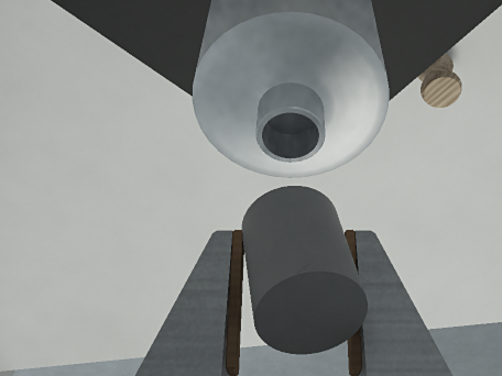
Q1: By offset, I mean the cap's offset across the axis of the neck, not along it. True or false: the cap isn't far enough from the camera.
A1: False

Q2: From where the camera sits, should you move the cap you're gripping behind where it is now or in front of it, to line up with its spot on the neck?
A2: In front

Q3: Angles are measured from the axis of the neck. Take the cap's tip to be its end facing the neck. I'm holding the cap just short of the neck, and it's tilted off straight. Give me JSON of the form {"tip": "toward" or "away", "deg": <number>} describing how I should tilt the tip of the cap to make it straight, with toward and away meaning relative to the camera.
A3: {"tip": "toward", "deg": 7}

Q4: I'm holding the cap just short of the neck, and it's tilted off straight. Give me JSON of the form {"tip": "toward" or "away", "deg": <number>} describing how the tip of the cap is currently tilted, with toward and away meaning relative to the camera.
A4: {"tip": "away", "deg": 7}

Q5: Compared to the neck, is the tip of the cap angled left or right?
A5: Left.
